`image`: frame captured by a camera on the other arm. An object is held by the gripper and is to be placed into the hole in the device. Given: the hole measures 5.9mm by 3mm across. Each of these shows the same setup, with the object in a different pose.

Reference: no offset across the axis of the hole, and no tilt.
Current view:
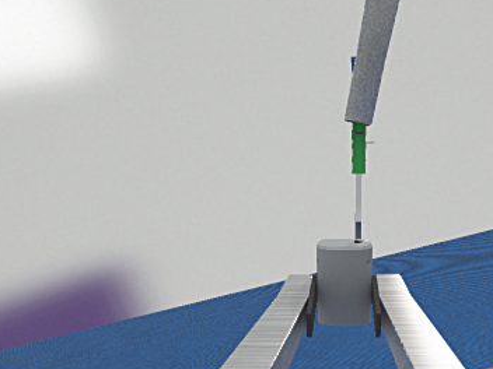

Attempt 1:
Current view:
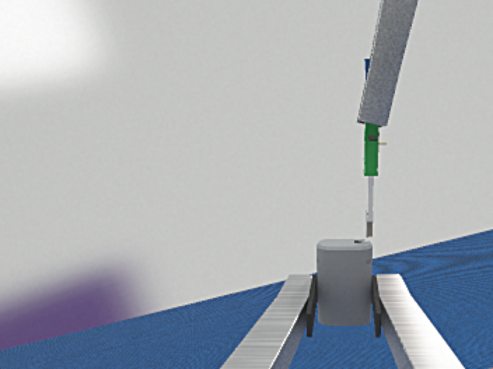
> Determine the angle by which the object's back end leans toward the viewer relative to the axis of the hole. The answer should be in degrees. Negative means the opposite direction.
+10

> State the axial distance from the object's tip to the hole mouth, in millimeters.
1.4 mm

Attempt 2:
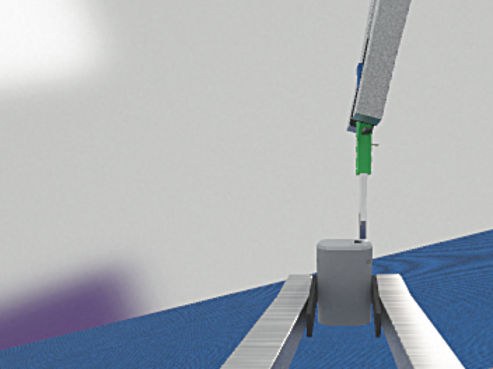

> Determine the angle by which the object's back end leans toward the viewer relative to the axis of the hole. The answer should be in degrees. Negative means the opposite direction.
-11

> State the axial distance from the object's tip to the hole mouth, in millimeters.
1.4 mm

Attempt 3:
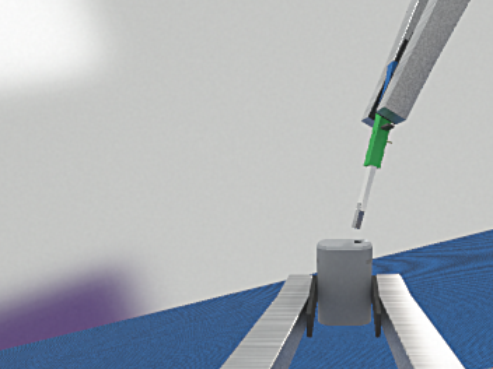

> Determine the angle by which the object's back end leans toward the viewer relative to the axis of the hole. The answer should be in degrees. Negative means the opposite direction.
-12

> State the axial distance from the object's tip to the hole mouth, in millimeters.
4.6 mm

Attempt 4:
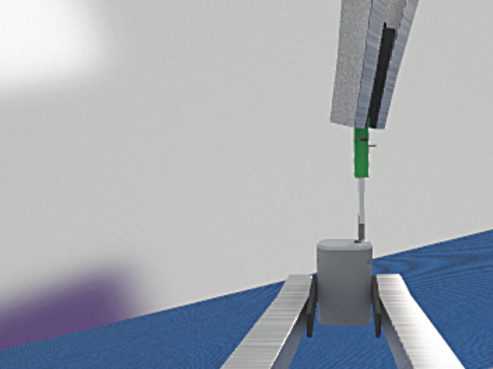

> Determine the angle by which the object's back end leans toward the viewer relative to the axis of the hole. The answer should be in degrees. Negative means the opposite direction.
+6

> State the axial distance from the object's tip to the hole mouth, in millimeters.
0.4 mm

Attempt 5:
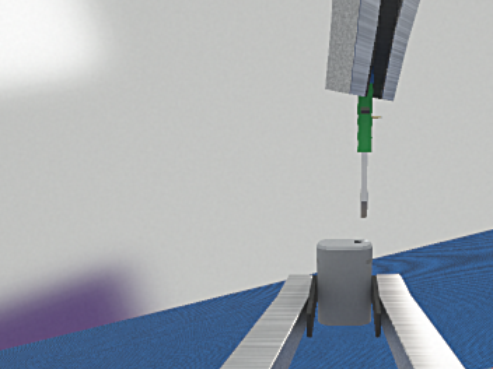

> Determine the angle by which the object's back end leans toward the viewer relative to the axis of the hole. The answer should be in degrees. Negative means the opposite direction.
+11

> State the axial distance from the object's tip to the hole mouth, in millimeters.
10.5 mm

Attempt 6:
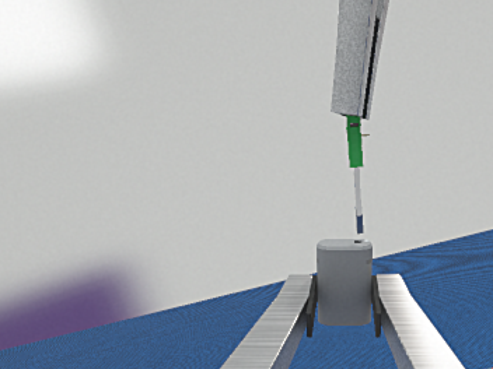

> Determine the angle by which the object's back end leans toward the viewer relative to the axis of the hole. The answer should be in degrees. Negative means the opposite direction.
-2

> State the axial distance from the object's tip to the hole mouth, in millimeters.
3.9 mm

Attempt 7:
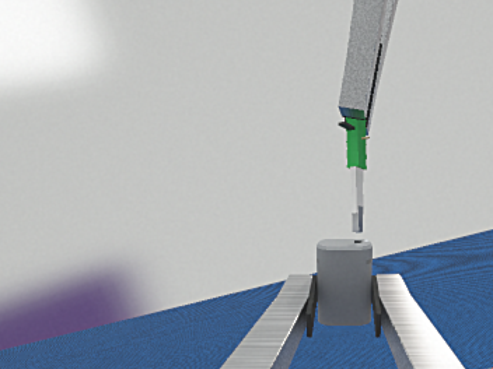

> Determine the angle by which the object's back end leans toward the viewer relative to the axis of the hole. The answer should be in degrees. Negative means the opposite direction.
-17

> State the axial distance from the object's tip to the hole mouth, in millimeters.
3.9 mm
